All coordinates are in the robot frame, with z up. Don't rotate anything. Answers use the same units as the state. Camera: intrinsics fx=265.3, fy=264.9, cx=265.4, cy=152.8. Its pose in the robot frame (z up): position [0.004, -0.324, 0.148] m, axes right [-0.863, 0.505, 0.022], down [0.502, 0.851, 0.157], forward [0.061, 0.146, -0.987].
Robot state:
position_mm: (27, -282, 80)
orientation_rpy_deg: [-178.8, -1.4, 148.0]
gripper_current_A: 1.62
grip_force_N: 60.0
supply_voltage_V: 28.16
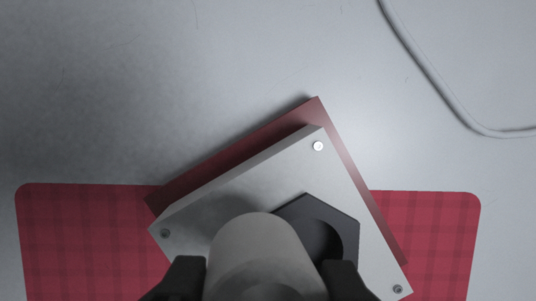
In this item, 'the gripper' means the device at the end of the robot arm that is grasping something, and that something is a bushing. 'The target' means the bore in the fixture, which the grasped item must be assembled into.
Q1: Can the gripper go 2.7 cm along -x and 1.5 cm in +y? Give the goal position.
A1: (0, -267, 80)
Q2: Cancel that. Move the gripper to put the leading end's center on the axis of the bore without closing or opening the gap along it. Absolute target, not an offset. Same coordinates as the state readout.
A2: (15, -262, 80)
